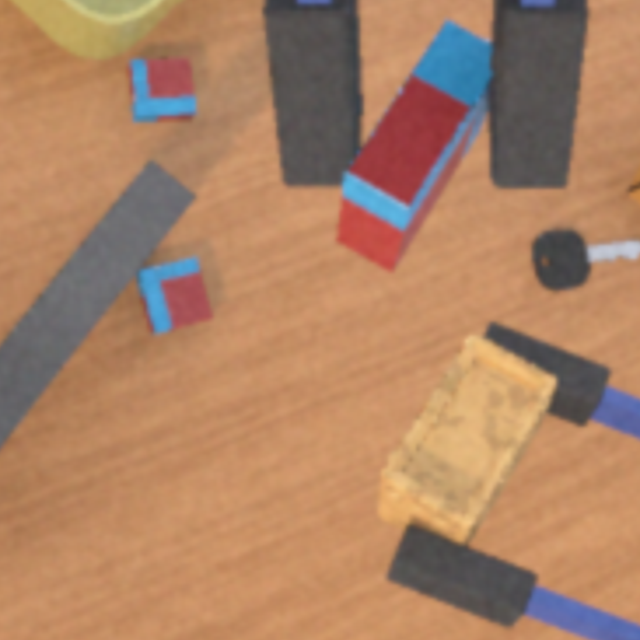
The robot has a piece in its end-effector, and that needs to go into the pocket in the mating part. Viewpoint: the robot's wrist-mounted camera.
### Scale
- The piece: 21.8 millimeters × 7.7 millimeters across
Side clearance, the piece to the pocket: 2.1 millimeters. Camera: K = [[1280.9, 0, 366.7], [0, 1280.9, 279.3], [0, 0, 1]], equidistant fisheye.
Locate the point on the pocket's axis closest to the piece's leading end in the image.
[524, 209]

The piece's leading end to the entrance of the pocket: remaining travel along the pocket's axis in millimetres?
71.2 mm

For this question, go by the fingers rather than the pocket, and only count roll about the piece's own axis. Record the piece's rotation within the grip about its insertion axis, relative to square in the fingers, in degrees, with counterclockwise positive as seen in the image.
-29.1°

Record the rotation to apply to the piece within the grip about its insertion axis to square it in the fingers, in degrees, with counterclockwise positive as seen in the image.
+29.1°

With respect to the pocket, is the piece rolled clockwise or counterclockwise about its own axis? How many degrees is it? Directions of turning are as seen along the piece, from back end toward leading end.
1.7° counterclockwise

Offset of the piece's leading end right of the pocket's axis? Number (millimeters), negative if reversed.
-14.2

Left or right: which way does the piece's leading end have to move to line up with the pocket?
right

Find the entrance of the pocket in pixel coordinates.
[471, 426]

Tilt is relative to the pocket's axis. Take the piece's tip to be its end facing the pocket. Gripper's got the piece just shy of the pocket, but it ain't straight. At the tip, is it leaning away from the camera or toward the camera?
Away

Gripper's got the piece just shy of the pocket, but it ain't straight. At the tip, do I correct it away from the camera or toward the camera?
Toward

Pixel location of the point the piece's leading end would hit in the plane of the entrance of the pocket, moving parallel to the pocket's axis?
[389, 408]

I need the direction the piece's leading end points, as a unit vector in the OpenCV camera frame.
[-0.07, 0.30, 0.95]

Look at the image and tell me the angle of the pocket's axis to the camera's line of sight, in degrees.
22.1

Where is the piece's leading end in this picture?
[409, 185]

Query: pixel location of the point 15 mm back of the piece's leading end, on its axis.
[422, 134]

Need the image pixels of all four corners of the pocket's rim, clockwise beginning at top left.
[478, 350], [538, 383], [463, 505], [401, 470]

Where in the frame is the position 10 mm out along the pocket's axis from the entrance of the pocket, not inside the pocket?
[476, 403]

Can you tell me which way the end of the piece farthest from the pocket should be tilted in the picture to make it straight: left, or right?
Left

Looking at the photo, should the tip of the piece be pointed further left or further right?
It should be pointed further right.
